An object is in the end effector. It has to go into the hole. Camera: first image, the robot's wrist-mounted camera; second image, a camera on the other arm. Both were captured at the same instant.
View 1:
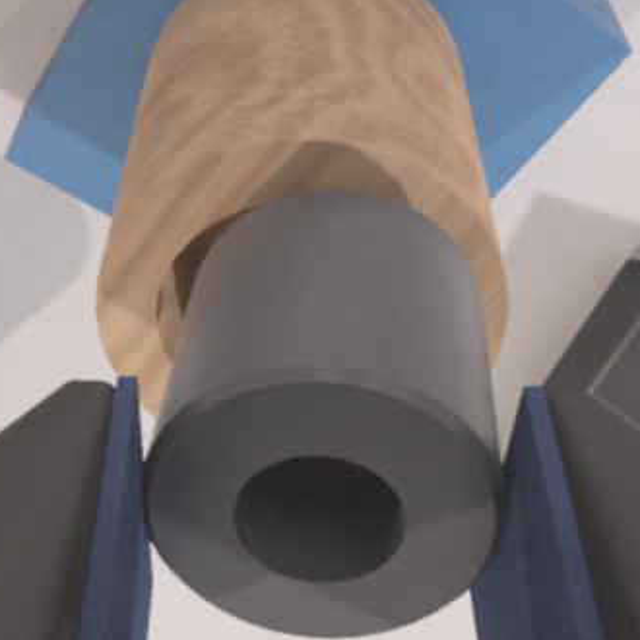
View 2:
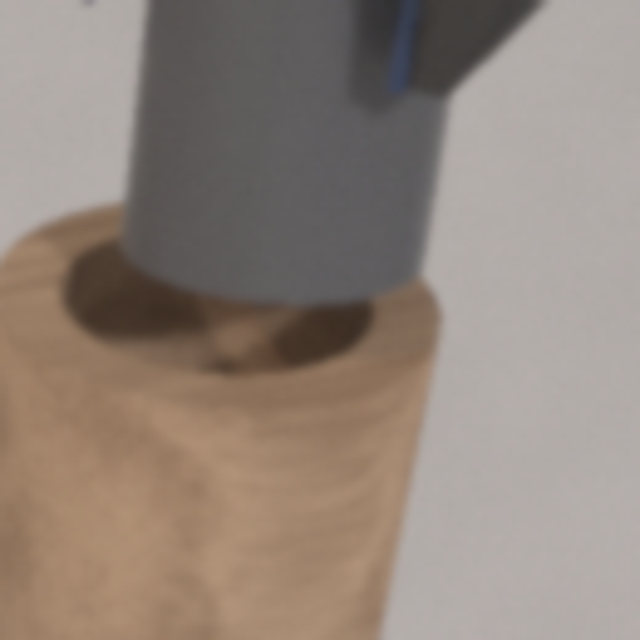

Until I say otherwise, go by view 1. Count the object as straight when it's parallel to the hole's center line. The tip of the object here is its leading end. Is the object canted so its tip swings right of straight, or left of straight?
Right
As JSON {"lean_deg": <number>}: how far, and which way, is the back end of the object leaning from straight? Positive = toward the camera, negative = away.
{"lean_deg": 6}
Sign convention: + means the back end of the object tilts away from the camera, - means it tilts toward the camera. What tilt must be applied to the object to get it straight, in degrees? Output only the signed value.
+6
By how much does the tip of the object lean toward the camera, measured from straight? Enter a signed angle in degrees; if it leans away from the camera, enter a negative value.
-6°
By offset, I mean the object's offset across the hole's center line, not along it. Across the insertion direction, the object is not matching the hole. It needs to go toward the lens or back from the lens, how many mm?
Back from the lens, 2.5 mm.
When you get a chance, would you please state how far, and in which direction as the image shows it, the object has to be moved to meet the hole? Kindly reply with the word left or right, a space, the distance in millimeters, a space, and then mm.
left 2.4 mm
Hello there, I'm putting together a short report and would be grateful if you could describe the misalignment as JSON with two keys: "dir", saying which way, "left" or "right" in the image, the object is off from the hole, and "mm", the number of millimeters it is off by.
{"dir": "right", "mm": 2.4}
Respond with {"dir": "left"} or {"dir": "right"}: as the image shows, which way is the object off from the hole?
{"dir": "right"}
